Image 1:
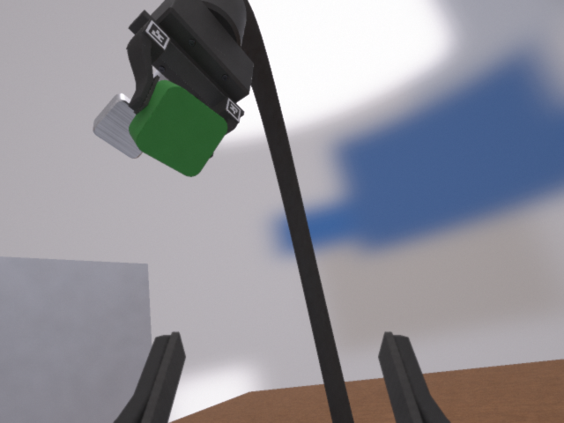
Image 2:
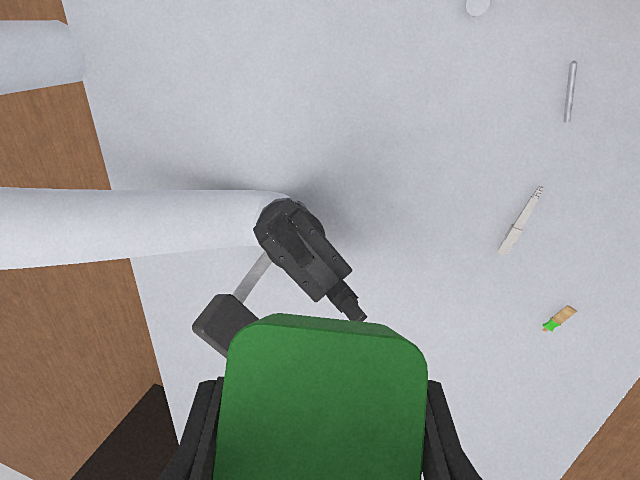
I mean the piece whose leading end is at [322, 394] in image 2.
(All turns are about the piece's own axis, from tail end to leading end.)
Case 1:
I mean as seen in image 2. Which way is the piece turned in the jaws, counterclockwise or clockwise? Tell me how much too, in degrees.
Clockwise, 5.9°
